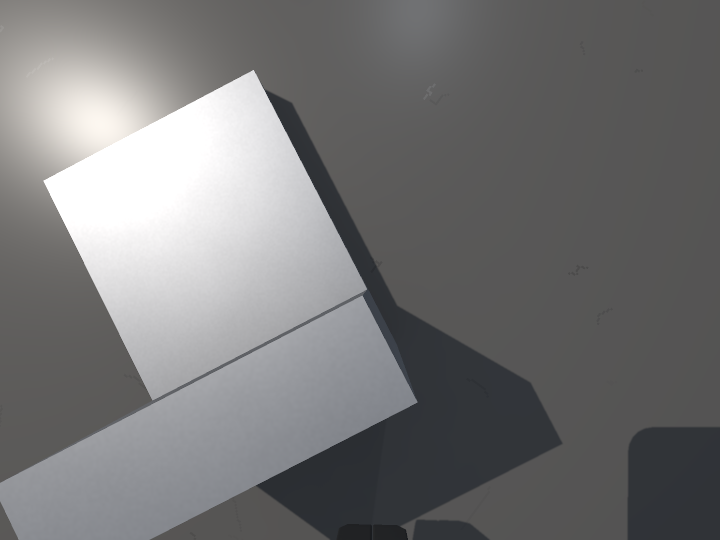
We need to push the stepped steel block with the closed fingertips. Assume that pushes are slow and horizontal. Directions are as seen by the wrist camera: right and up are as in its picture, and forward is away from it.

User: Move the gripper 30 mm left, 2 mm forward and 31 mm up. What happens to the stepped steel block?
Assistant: It slides, and turns clockwise by about 15° (seen from above).
